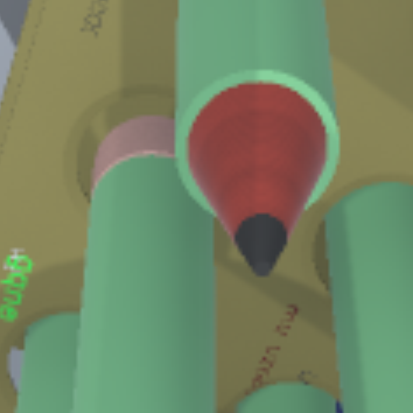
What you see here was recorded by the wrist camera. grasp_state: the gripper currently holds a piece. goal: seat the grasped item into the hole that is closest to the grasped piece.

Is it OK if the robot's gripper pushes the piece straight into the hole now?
No. Shift the piece 2 mm away from the viewer. Then guide it straight in.
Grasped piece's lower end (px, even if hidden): (153, 169)
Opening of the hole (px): (150, 170)
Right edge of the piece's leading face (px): (206, 172)
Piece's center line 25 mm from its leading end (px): (149, 268)
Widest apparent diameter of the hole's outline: 149 px
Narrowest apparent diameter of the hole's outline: 138 px
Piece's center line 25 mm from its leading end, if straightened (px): (150, 268)
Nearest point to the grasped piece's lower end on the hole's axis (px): (149, 183)
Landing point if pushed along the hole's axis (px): (154, 156)
